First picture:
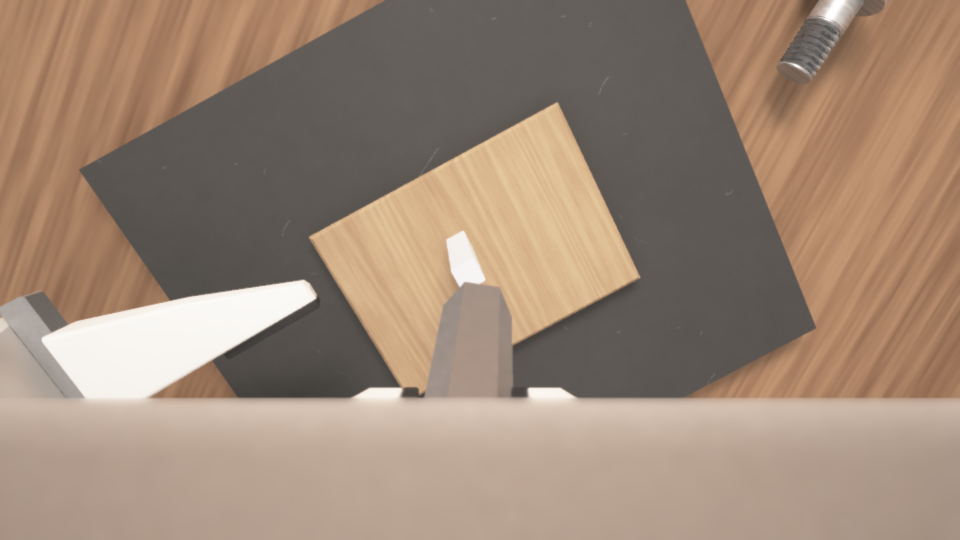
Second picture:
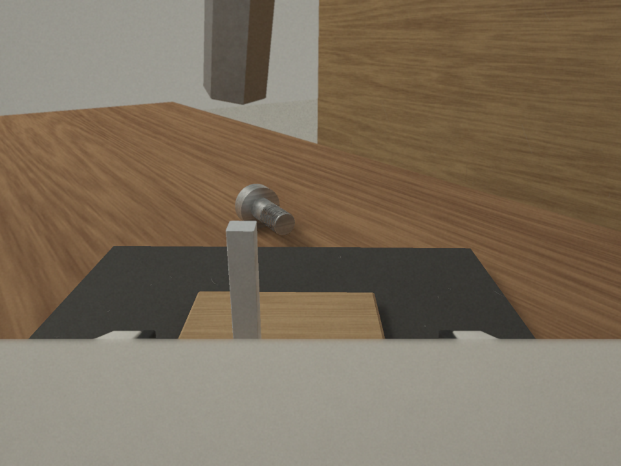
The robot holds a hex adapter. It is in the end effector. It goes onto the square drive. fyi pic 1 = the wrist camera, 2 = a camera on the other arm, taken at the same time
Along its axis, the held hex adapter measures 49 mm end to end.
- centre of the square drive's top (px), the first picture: [468, 275]
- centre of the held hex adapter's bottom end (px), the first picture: [477, 310]
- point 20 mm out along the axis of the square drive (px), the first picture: [474, 296]
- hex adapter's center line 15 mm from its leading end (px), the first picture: [473, 353]
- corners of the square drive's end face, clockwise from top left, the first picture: [450, 269], [473, 257], [486, 280], [462, 292]
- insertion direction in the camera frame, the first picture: [-0.09, -0.22, 0.97]
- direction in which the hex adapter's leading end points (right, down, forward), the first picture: [0.04, -0.43, 0.90]
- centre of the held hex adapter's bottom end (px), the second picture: [234, 93]
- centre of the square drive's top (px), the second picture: [241, 225]
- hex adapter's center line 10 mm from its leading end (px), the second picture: [237, 43]
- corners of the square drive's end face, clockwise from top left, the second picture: [229, 220], [256, 220], [253, 231], [225, 231]
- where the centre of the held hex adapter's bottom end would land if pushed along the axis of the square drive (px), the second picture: [241, 226]
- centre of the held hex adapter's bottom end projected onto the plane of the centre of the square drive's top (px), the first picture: [467, 275]
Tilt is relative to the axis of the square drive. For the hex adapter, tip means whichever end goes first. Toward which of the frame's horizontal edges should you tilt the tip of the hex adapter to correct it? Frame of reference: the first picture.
Toward the bottom edge
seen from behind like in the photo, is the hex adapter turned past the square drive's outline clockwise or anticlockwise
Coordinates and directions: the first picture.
clockwise
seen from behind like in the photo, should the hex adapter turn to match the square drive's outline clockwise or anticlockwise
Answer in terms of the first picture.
anticlockwise
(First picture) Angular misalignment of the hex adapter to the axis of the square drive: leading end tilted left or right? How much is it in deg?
7° right
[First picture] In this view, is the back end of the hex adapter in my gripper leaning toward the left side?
Yes
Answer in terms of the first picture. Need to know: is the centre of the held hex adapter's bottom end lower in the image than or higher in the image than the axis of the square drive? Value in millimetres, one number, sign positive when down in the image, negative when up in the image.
0
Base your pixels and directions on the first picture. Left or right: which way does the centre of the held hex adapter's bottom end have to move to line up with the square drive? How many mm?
0 mm
